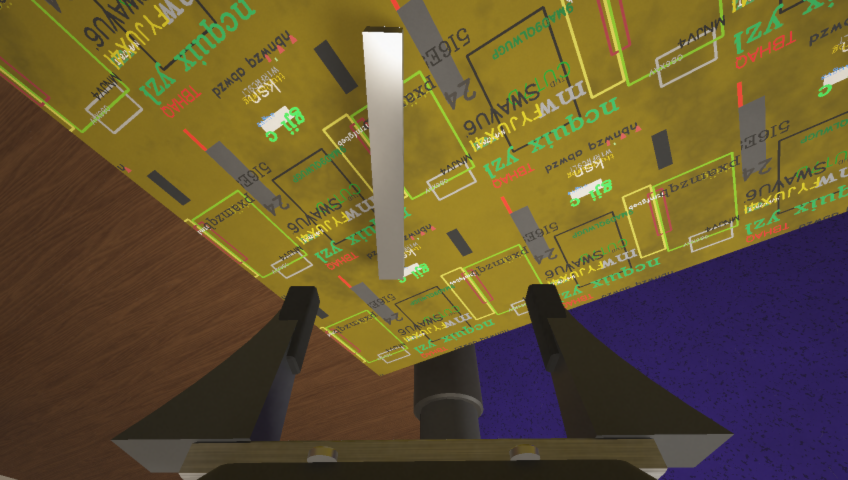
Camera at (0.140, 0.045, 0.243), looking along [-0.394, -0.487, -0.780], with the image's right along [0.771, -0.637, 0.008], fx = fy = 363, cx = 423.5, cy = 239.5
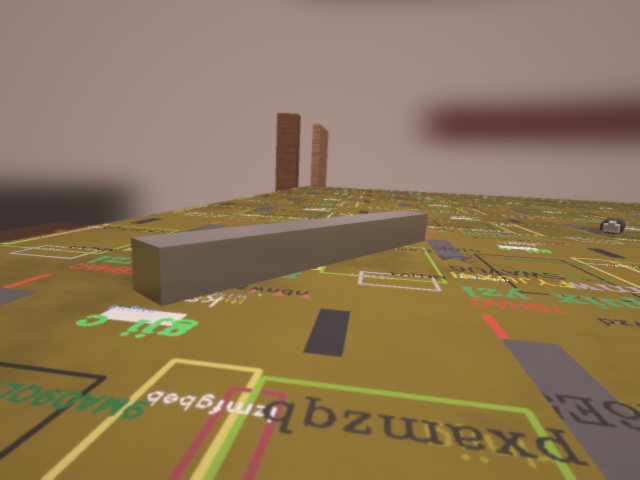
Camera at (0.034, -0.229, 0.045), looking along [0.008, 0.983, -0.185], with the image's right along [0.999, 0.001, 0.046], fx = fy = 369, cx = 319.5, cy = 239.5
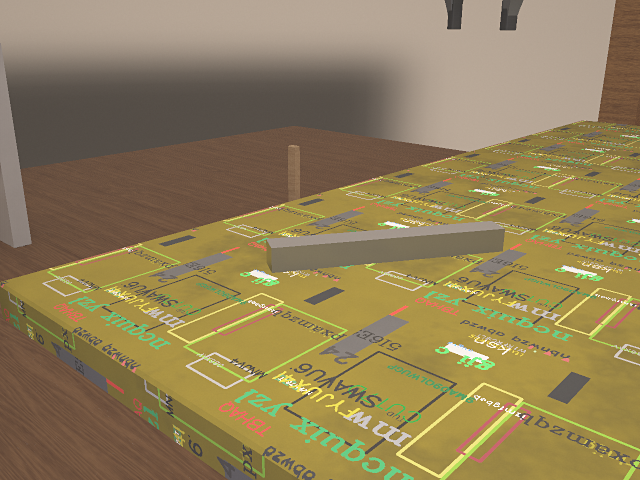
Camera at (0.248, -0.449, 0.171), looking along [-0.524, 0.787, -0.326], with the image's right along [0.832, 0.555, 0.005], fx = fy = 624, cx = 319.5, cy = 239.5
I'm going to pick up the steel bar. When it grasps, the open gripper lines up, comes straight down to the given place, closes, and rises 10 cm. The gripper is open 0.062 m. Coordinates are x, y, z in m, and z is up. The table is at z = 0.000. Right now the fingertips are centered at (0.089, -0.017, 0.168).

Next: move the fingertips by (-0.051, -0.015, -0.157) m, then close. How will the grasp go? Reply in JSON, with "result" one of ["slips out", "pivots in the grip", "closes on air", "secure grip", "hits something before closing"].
{"result": "secure grip"}

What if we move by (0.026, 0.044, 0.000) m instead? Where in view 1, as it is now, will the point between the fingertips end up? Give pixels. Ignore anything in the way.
(383, 127)

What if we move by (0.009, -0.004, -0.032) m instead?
(447, 223)

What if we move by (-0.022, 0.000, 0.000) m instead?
(371, 322)

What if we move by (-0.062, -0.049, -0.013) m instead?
(386, 388)
